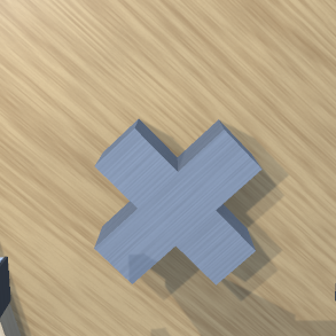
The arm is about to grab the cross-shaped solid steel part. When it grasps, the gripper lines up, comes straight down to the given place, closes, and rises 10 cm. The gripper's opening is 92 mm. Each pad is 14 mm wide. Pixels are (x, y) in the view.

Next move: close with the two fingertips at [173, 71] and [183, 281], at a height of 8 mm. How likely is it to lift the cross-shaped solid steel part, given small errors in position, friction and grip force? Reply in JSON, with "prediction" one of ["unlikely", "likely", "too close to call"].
{"prediction": "likely"}
